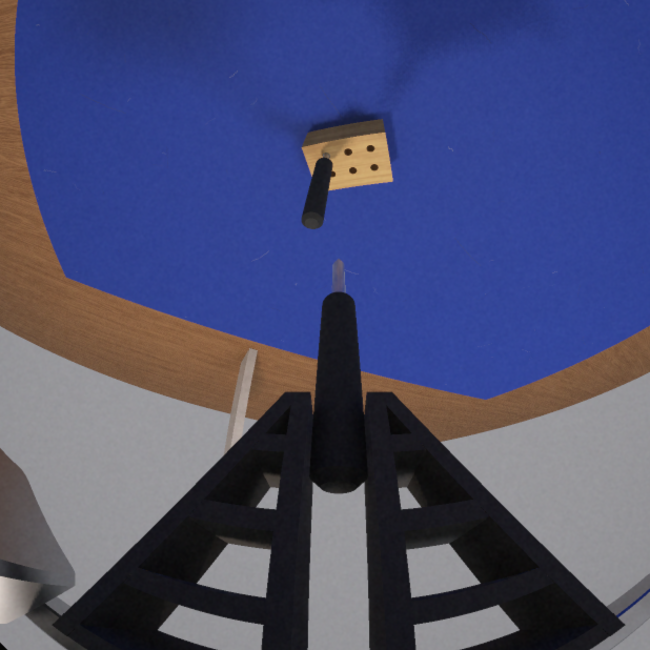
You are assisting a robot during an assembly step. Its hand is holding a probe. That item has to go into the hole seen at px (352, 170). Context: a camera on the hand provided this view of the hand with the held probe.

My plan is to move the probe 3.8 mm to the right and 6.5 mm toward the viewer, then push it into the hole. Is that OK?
Not yet. That move goes the wrong way. Swing the probe's rear end 3° to the left and 23° away from the viewer, pivoting on its leading end. Move the probe 3.8 mm to the right and 6.5 mm away from the viewer. Then guide it straight in.
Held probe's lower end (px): (338, 258)
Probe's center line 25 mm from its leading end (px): (338, 288)
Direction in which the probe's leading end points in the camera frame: [0.00, -0.58, 0.81]
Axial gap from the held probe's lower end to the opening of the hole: 87.9 mm
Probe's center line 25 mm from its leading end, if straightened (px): (334, 308)
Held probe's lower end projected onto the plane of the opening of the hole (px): (347, 161)
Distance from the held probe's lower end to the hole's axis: 7.5 mm
